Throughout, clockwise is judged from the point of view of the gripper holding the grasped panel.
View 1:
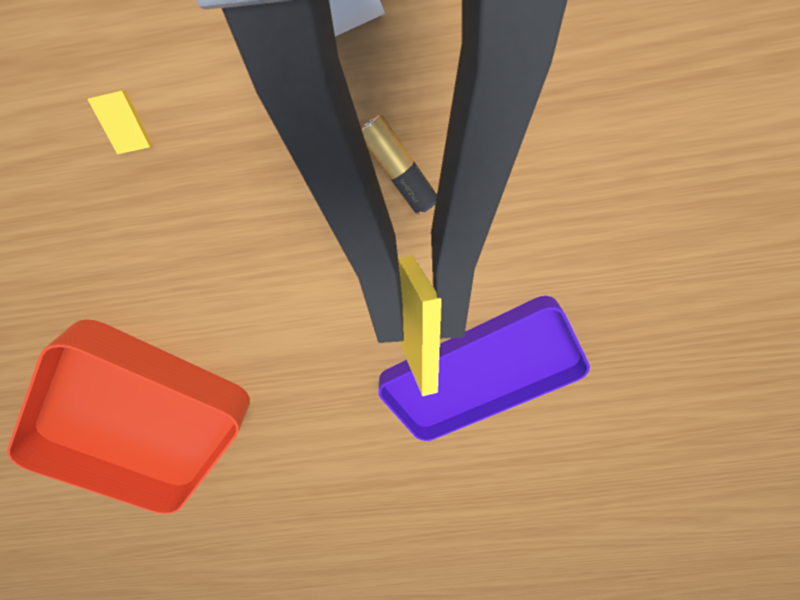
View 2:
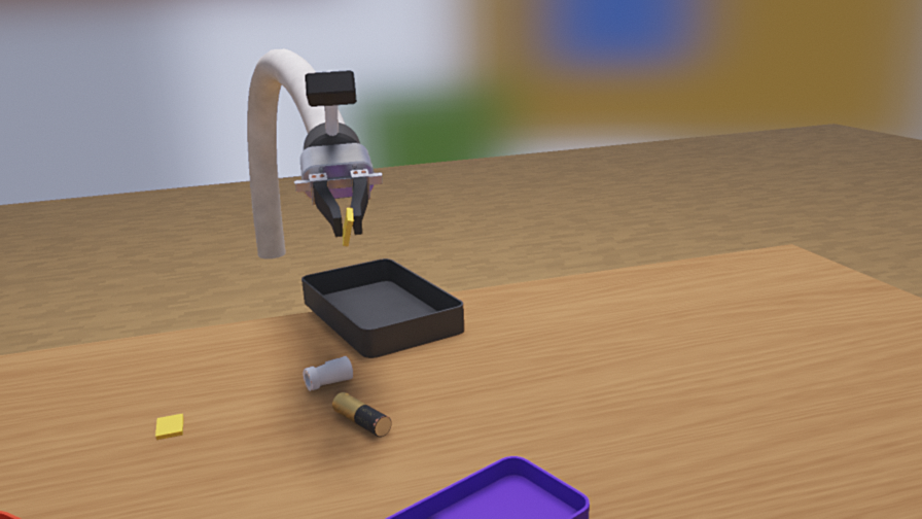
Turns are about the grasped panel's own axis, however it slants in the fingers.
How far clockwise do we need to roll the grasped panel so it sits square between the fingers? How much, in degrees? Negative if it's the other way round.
15
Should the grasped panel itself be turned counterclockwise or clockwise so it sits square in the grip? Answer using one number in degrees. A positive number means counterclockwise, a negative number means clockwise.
-15
